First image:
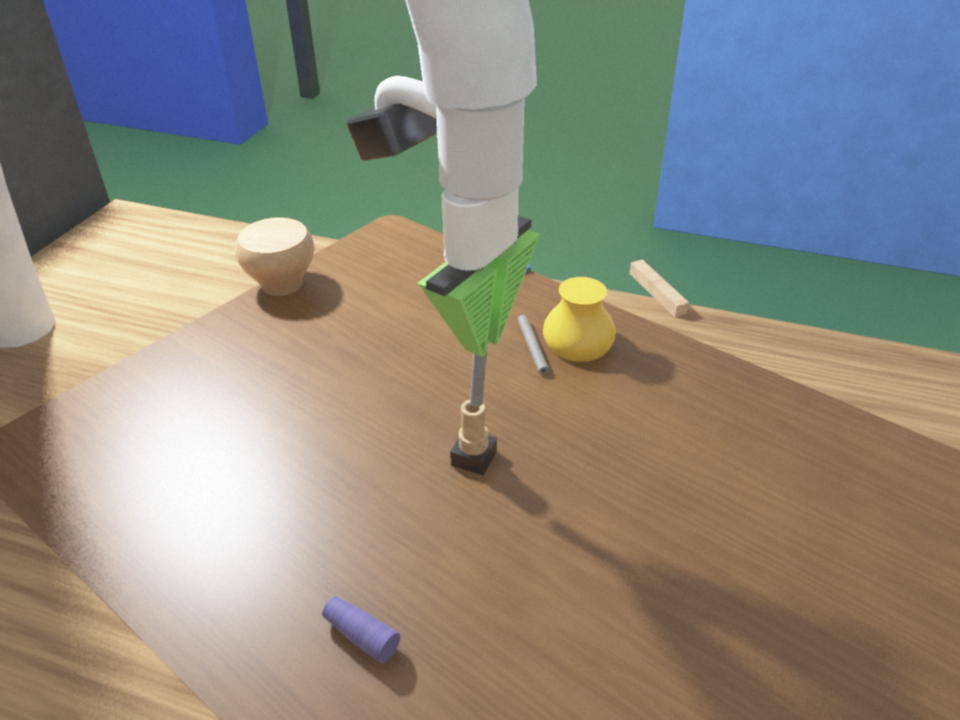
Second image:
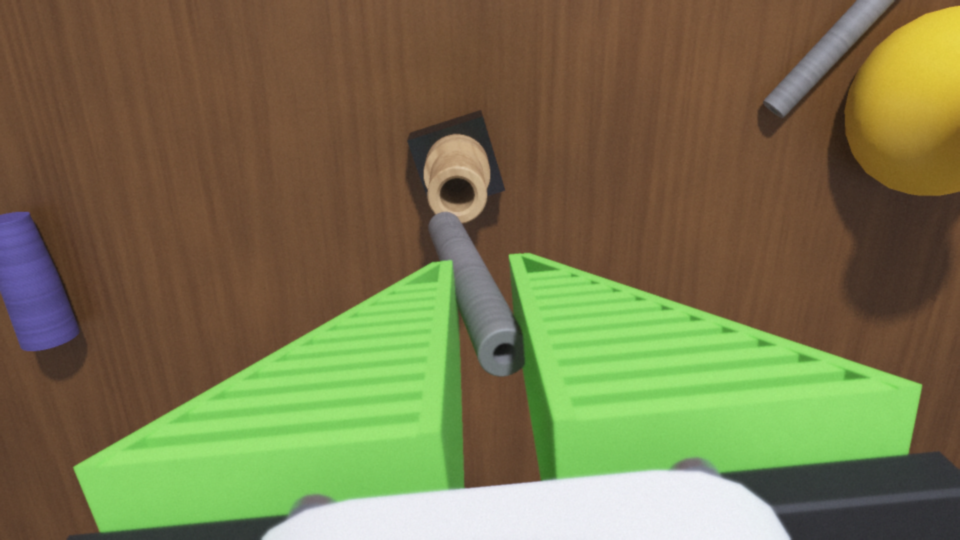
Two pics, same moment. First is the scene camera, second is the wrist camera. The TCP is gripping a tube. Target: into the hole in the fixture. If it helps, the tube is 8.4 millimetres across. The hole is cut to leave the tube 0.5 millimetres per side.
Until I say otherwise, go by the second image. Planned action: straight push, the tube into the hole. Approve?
No. Tilt the tube's tail end 9° left, pivoting on its leading end. Move the tube 3.0 mm right and 5.7 mm to the near side. Then push it straight in.
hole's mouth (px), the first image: (472, 407)
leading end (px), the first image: (476, 403)
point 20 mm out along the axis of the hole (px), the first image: (472, 384)
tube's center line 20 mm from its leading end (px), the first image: (478, 376)
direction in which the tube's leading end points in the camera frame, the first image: [-0.07, 0.86, 0.51]
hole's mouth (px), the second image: (457, 196)
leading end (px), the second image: (444, 227)
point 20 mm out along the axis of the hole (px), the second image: (457, 219)
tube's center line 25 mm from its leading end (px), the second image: (460, 260)
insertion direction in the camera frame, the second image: [-0.03, -0.38, 0.92]
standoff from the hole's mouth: 9.1 mm
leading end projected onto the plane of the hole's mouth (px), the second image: (445, 216)
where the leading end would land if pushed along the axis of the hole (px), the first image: (476, 413)
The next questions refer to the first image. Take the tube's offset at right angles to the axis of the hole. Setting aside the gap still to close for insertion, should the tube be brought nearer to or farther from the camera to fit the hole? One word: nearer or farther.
farther
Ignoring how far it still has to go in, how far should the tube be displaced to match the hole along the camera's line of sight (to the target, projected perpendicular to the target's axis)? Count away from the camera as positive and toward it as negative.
+6.1 mm
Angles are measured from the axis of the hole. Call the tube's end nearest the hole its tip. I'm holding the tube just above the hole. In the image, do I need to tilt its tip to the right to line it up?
Yes
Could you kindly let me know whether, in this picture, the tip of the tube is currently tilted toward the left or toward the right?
The tip is tilted toward the left.
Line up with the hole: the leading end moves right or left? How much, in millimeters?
2.2 mm left
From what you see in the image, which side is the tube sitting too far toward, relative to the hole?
The right
